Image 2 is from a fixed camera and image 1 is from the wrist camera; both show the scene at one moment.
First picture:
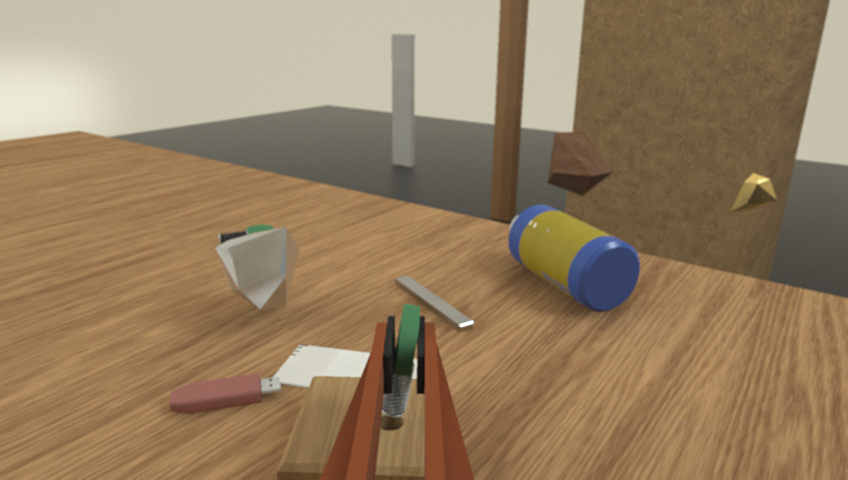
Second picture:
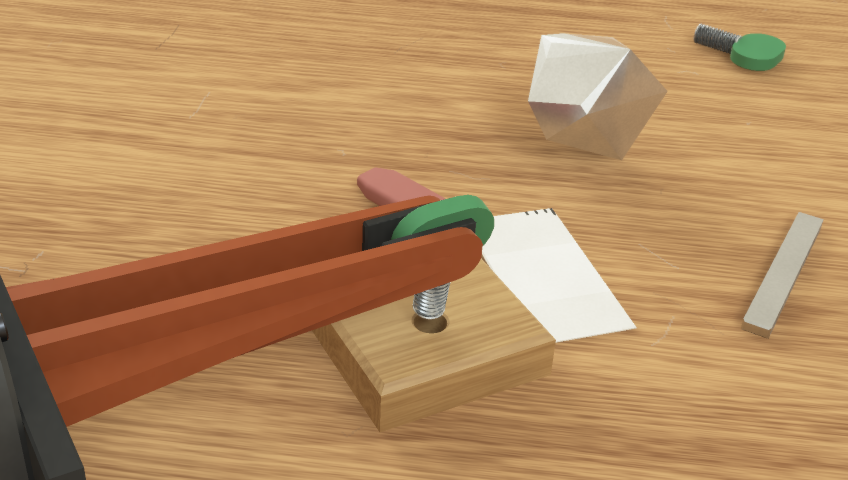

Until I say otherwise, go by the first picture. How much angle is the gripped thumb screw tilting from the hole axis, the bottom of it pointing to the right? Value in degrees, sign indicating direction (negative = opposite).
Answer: -10
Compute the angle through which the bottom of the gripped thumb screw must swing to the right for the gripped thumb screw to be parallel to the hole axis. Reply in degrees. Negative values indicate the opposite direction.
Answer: 10
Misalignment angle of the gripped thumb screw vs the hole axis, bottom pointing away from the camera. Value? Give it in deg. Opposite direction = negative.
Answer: 1
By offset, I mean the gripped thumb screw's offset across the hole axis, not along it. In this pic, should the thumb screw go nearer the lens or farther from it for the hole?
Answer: Farther
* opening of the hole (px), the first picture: (390, 421)
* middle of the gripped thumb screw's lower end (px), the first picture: (392, 409)
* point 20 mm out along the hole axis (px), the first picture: (389, 365)
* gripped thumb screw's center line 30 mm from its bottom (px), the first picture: (409, 323)
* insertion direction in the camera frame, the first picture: [-0.01, 0.94, 0.33]
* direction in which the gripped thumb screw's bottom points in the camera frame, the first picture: [-0.18, 0.93, 0.33]
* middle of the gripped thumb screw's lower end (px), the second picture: (428, 307)
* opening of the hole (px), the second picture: (430, 320)
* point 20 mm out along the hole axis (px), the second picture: (434, 254)
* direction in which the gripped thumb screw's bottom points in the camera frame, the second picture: [-0.13, 0.71, 0.69]
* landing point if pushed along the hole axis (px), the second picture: (427, 324)
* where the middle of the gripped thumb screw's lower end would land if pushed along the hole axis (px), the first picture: (392, 423)
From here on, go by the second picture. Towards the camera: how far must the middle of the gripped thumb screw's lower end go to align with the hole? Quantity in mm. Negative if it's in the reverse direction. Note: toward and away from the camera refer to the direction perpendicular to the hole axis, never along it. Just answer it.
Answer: -1.4
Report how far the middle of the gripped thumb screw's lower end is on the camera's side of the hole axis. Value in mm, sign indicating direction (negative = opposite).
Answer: 1.4
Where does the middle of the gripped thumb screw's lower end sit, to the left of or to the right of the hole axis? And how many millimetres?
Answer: left, 0.7 mm
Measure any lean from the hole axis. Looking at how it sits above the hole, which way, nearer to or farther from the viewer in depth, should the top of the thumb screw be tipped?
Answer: Away from the viewer
